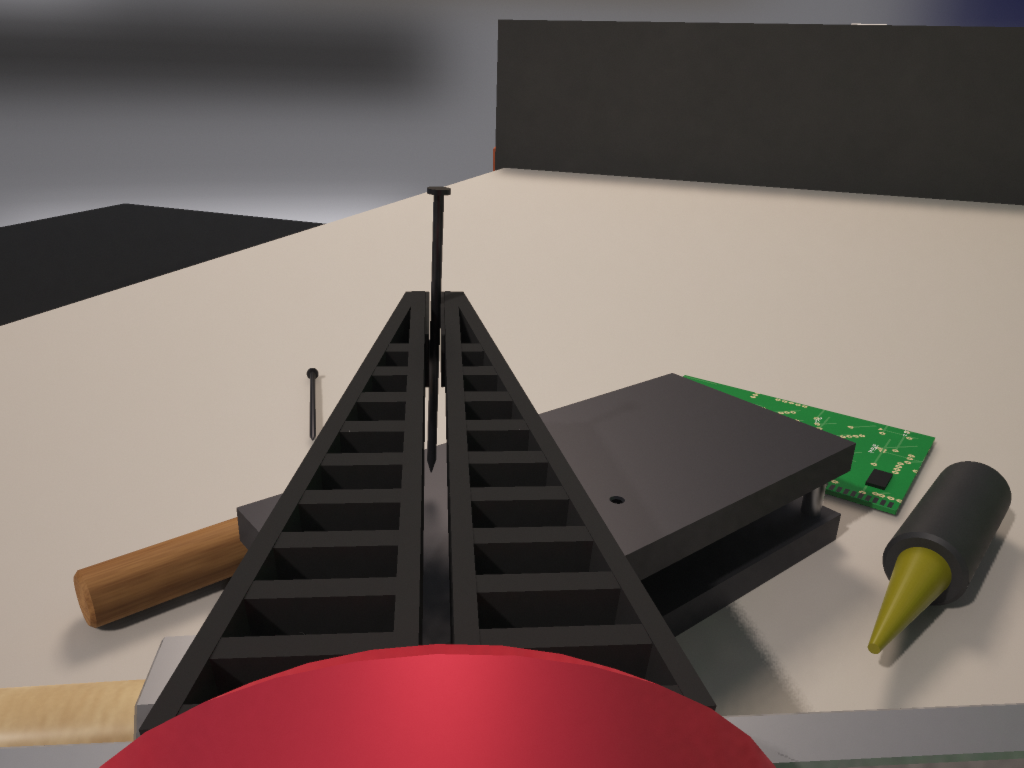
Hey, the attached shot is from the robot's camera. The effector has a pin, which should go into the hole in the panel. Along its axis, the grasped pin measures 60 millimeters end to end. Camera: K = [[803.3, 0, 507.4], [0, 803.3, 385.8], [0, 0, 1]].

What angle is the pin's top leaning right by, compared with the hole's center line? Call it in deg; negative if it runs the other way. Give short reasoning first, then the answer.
Lower end at [431, 472]
50 mm back along its center line: [437, 239]
If it were straight, that would be at [429, 239]
The difference has a component of 8.1 px right
At about 5.24 px/mm, that's 8.1 / 5.24 = 1.5 mm
Its top leans asin(1.5 / 50) = 2° that way, so its lower end points left
So: 2

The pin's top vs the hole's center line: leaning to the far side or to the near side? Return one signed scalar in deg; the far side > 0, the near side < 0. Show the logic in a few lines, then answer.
If it were straight, the pin would be seen about 62° from end-on
It's seen about 62° from end-on
Its top leans 62 - 62 = 0°
So: 0

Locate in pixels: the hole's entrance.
[617, 499]

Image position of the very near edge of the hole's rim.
[617, 502]

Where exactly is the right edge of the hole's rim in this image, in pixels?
[622, 500]

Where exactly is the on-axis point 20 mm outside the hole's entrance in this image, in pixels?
[624, 414]

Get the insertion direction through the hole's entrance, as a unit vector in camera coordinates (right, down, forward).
[-0.03, 0.93, 0.37]

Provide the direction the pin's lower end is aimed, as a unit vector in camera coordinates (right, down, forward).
[-0.06, 0.93, 0.37]

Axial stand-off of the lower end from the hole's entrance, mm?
4.5 mm

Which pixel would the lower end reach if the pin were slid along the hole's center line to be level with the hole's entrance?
[431, 490]
